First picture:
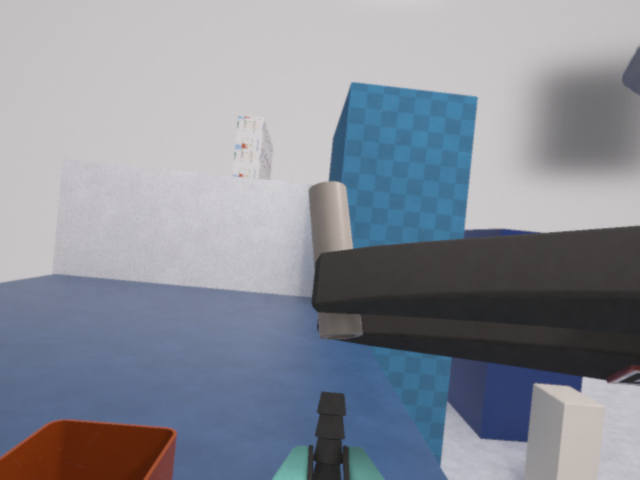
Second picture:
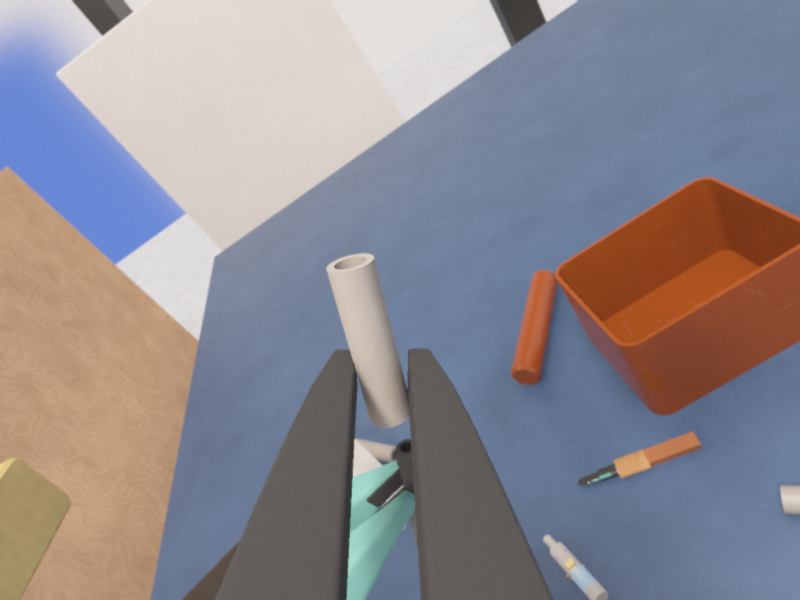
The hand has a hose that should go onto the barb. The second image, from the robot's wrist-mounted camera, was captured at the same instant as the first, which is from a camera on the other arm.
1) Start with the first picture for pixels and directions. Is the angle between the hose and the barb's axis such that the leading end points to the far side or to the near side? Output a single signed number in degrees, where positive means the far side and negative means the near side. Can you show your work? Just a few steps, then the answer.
Leading end at (341, 336)
50 mm back along its center line: (327, 196)
If it were straight, that would be at (350, 196)
The difference has a component of 0.6 px to the near side
At about 1.24 px/mm, that's 0.6 / 1.24 = 0.5 mm
Its rear end leans asin(0.5 / 50) = 1° that way, so its leading end points to the far side
So: +1
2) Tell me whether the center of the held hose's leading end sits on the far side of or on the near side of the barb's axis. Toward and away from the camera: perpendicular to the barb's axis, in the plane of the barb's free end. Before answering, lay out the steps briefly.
The first picture: leading end at (341, 336), barb at (332, 392)
The second picture: leading end at (391, 414), barb at (406, 447)
Let g be the gap along the axis, d the offset away from the first picture's camera, and s the offset to the right in the first picture
s ≈ 1.4 mm
In the first picture it looks 16.9 mm out along the axis: 1.0 g - 0.01 d = 16.9
In the second picture it looks -1.9 mm across the axis (right is positive): 1.0 d - 0.1 s = -1.9
Solving: g = 16.9 mm, d = -1.8 mm
So: near side
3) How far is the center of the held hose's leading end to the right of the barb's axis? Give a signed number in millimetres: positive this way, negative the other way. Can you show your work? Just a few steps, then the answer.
Leading end at (341, 336), barb at (332, 392)
Gap along the axis ≈ 16.9 mm
Pushed straight on, it lands at (337, 392)
Its miss has a component of 4.5 px right
Scale that way ≈ 3.25 px/mm
Offset = 4.5 / 3.25 = 1.4 mm
So: +1.4
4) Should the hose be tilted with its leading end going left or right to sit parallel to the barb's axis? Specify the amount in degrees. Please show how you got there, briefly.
Leading end at (341, 336)
50 mm back along its center line: (327, 196)
If it were straight, that would be at (350, 196)
The difference has a component of 22.8 px left
At about 2.76 px/mm, that's 22.8 / 2.76 = 8.3 mm
Its rear end leans asin(8.3 / 50) = 10° that way, so its leading end points right
So: left, 10°
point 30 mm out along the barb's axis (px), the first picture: (339, 297)
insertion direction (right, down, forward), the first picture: [-0.09, 0.93, -0.35]
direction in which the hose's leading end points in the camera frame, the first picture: [0.08, 0.94, -0.34]
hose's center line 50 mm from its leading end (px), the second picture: (352, 270)
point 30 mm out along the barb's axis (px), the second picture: (388, 380)
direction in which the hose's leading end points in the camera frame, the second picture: [0.22, 0.90, 0.38]
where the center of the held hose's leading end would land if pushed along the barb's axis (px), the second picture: (401, 451)
